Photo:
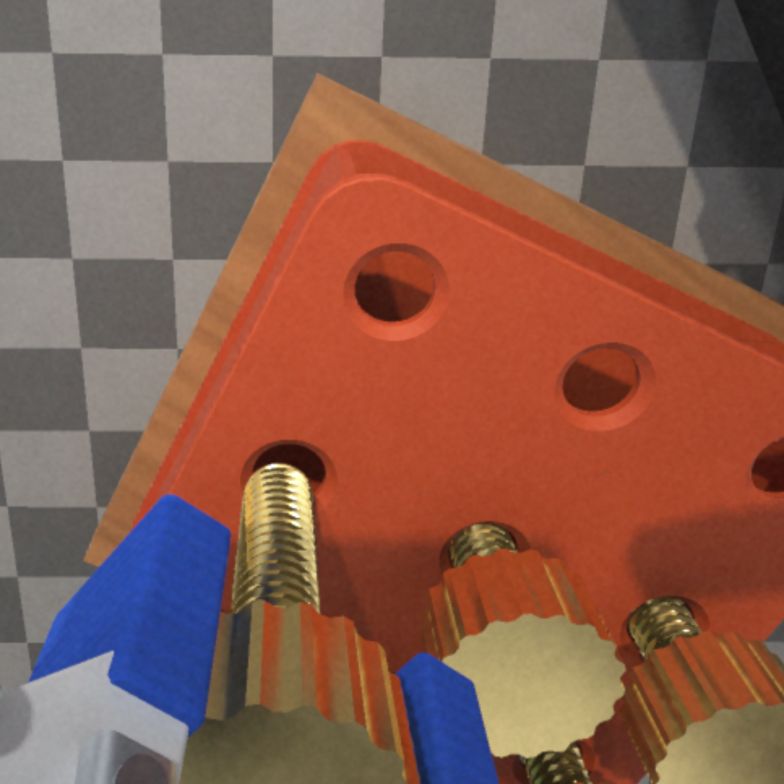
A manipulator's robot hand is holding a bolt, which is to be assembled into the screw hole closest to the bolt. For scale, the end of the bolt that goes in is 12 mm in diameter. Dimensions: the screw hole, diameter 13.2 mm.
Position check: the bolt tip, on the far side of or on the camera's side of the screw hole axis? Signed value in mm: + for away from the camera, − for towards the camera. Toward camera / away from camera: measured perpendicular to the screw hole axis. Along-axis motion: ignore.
-0.2

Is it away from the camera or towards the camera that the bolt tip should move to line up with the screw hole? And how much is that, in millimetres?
away, 0.2 mm

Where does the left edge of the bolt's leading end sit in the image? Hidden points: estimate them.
[244, 492]

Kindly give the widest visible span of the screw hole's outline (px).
75 px

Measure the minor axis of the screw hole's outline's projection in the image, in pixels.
62 px

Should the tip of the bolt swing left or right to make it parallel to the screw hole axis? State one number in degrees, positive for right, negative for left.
1

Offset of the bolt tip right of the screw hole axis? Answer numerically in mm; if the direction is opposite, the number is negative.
-1.8

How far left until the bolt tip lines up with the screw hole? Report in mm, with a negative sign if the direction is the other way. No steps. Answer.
-1.8

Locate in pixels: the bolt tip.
[278, 493]

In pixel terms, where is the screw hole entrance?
[289, 480]

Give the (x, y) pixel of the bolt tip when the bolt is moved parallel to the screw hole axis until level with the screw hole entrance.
[278, 479]

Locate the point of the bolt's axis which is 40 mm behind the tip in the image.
[273, 727]

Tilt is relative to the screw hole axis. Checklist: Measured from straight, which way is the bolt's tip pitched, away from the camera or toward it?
The tip is pitched 7° away from the camera.

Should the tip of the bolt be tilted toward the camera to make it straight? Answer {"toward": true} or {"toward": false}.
{"toward": true}
